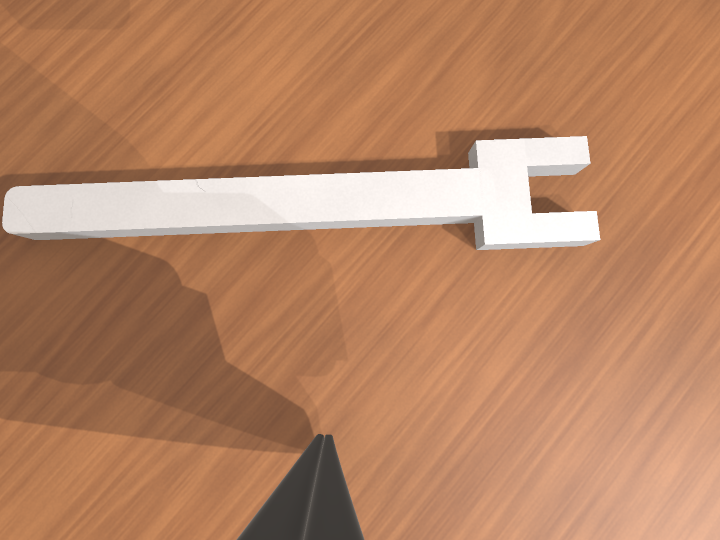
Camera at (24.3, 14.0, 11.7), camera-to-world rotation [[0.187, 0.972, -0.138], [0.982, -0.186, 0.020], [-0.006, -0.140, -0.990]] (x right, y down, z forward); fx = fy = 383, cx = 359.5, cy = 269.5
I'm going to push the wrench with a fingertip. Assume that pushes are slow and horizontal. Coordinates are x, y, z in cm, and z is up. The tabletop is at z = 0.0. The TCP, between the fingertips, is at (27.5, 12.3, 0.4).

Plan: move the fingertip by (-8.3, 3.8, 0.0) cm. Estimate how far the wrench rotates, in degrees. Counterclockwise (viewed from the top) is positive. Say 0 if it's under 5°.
16

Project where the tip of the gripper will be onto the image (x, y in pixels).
(397, 148)

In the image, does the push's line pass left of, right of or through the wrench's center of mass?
Right of it
